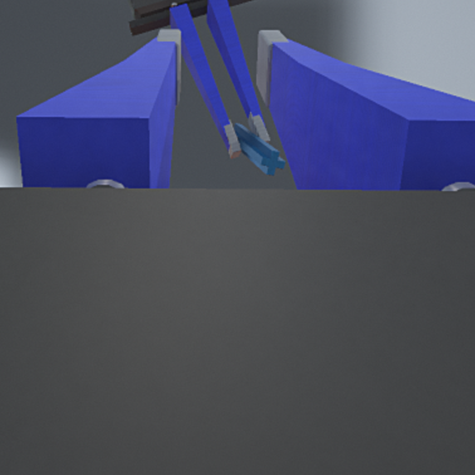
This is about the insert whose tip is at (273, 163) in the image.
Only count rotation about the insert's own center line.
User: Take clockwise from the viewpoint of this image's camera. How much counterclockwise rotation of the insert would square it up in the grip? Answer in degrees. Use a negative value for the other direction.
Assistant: 28.7
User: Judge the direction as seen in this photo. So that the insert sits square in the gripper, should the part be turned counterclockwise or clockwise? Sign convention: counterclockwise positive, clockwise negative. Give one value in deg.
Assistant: 28.7
